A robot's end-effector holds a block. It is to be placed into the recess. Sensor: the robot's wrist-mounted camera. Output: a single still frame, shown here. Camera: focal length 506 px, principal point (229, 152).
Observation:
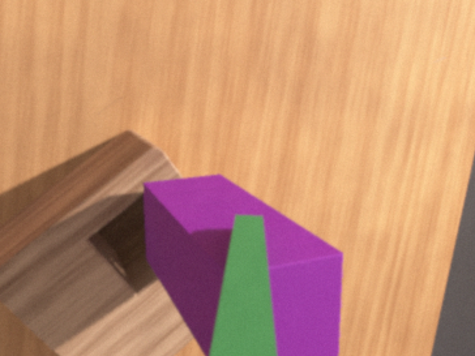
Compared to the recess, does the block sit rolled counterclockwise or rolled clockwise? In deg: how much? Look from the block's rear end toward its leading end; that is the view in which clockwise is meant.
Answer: clockwise, 34 degrees

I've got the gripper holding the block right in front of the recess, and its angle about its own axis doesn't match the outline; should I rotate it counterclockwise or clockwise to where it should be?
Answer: Rotate it 34° counterclockwise.

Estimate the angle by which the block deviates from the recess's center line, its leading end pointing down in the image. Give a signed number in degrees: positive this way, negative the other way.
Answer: -1

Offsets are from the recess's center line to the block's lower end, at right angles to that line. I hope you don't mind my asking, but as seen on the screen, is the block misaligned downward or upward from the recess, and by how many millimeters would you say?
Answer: Upward, 11.2 mm

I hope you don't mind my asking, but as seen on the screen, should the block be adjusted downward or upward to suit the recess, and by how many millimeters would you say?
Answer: Downward, 11.2 mm

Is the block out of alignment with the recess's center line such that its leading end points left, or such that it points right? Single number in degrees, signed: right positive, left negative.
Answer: 0

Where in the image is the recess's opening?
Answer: (145, 241)

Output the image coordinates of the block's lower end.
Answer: (183, 215)

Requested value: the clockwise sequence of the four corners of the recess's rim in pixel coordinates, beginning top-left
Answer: (87, 239), (153, 187), (197, 243), (137, 294)

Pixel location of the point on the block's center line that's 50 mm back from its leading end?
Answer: (230, 264)

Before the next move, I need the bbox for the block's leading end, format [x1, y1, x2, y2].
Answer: [142, 173, 220, 259]

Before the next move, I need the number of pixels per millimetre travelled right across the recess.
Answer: 2.4

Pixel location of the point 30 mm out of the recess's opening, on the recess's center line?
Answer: (164, 270)

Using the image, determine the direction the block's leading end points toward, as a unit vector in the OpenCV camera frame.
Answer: [-0.38, -0.19, 0.90]

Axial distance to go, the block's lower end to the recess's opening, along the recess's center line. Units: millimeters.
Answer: 6.4 mm

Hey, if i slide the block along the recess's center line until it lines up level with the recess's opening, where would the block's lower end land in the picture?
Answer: (178, 211)

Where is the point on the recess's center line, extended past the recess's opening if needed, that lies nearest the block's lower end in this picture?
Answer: (148, 247)

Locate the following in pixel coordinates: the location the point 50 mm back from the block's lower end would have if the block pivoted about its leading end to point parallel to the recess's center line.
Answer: (230, 262)
